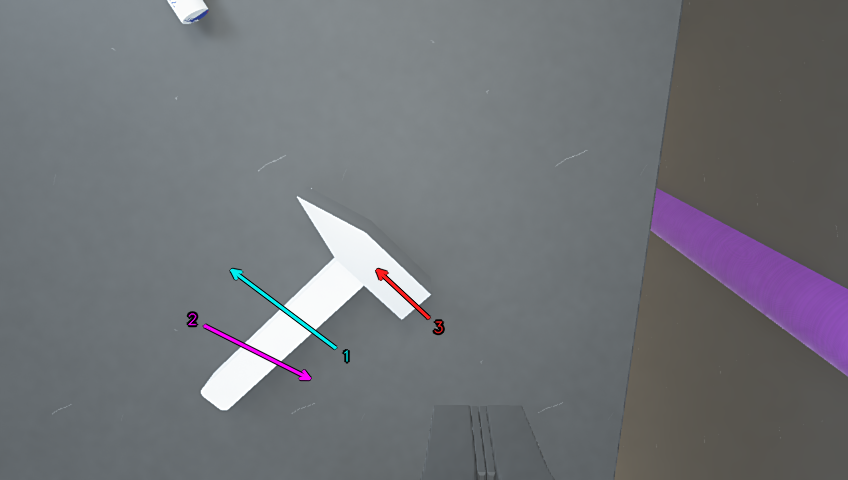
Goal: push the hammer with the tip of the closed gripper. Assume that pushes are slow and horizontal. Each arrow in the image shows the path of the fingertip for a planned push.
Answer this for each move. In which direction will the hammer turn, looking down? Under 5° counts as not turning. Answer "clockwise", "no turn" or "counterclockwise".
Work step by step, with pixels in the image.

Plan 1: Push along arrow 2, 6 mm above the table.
Center of mass: (364, 264)
Path: (205, 325) to (309, 378)
Looking along the push, its line passes 102 mm right of the center of mass.
Pushing on the right turns it counterclockwise.
Answer: counterclockwise
